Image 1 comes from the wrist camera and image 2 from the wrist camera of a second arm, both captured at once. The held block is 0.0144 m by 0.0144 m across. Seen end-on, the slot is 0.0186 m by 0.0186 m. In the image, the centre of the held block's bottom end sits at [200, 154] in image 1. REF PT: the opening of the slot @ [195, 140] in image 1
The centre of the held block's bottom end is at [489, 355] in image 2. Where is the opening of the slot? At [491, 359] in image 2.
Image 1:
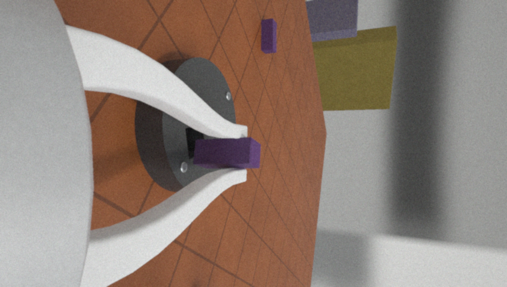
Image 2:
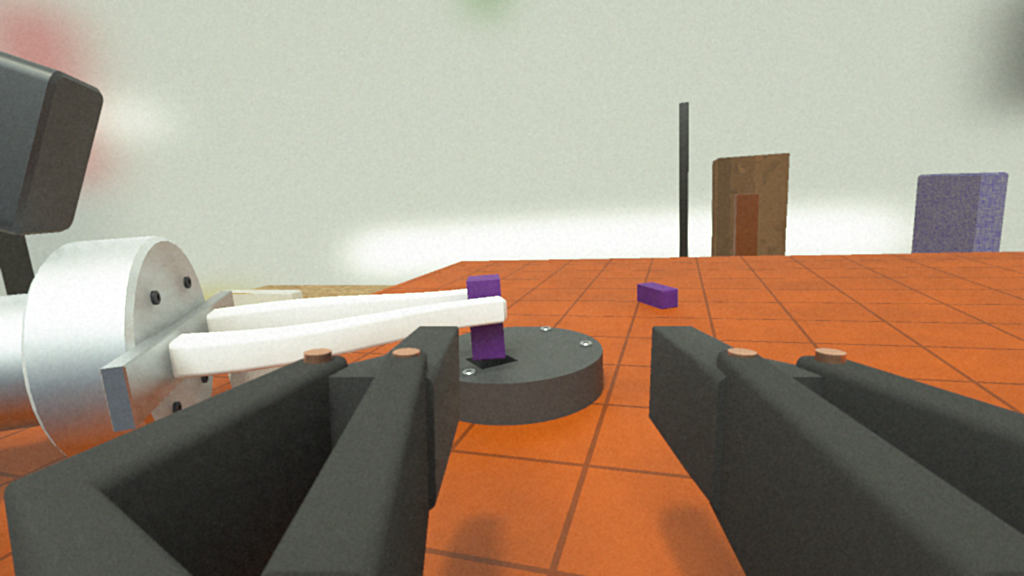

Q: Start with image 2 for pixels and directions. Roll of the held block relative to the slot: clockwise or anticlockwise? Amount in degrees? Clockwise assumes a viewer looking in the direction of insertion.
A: 27 degrees clockwise
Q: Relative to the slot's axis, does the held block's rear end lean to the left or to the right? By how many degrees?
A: 0 degrees
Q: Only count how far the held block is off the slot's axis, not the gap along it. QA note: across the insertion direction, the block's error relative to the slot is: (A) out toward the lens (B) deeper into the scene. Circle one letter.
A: A
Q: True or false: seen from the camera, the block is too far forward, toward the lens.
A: True
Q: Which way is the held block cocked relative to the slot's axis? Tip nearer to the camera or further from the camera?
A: nearer
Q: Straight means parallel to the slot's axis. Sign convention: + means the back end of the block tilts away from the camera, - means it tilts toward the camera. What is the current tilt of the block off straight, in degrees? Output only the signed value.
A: +3
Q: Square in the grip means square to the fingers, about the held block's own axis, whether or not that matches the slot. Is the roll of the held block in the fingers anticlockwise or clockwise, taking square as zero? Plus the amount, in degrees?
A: 14 degrees clockwise
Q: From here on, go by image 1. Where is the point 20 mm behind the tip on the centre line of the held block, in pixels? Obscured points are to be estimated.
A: [230, 153]
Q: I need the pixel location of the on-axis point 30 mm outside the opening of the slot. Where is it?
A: [240, 141]
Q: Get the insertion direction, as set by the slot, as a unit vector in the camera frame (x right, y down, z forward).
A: [-0.93, -0.01, 0.37]
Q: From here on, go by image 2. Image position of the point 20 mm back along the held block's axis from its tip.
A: [486, 312]
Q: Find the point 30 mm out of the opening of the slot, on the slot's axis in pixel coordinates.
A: [486, 297]
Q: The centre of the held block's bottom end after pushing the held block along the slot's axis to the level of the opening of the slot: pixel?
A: [490, 366]
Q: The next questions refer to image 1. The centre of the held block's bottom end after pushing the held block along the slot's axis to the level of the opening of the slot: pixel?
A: [193, 154]
